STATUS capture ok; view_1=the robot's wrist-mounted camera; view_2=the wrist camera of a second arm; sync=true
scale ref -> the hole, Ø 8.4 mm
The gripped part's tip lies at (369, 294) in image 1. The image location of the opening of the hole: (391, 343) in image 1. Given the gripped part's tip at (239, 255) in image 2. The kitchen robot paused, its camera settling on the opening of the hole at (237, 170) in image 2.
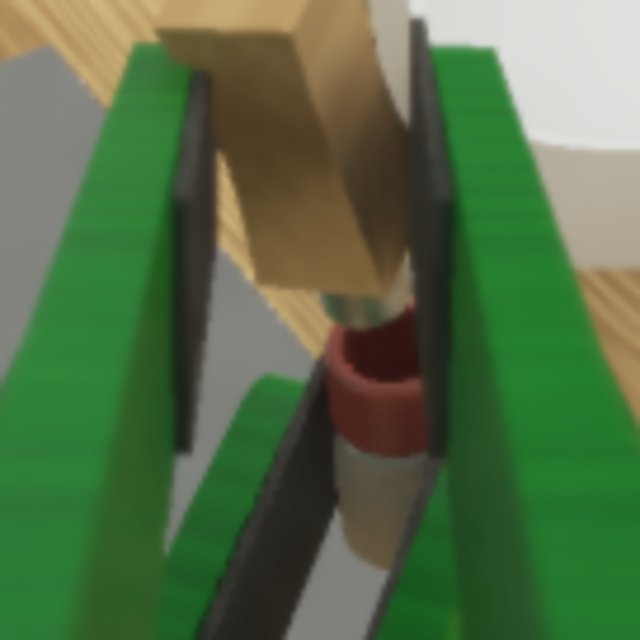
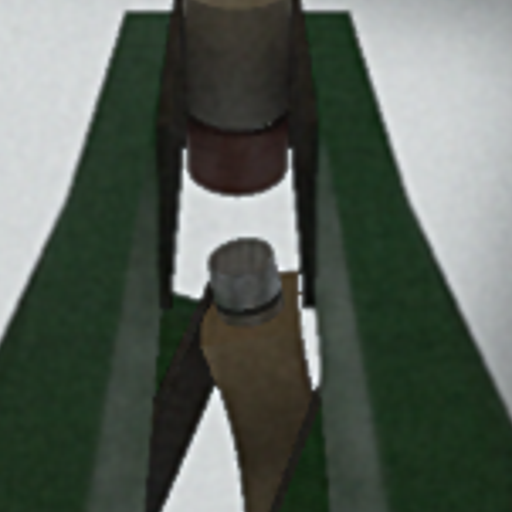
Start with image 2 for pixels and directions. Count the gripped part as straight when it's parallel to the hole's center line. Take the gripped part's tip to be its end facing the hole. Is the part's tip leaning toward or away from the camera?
It's leaning away from the camera.

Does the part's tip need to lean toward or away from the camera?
It needs to lean toward the camera.
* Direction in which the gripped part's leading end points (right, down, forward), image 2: [-0.18, -0.92, -0.34]

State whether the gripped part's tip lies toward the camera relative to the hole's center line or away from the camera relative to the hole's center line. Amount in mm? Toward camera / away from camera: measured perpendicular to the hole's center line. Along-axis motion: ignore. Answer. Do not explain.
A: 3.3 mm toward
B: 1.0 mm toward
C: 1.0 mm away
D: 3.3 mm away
A

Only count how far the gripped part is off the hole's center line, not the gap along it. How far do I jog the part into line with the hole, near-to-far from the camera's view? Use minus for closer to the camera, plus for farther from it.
+3.3 mm
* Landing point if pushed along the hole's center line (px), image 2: (239, 187)
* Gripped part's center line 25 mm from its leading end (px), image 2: (279, 438)
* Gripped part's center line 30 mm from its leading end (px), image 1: (264, 6)
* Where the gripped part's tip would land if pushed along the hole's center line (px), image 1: (374, 371)
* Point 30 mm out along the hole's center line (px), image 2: (237, 384)
